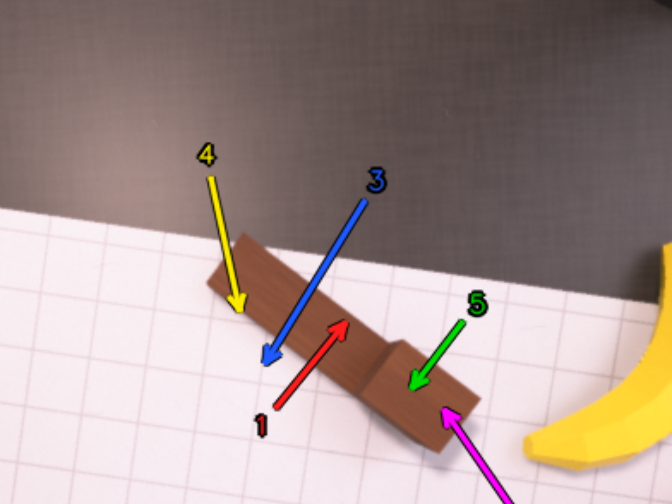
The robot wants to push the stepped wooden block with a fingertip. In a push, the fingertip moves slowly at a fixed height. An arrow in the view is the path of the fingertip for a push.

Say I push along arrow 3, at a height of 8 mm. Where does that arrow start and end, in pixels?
From (364, 201) to (265, 362)

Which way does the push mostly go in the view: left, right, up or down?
down

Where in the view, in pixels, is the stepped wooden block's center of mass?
(364, 362)

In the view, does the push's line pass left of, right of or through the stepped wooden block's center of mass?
Left of it

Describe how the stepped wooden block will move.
It slides, and turns counterclockwise by about 45° (seen from above).
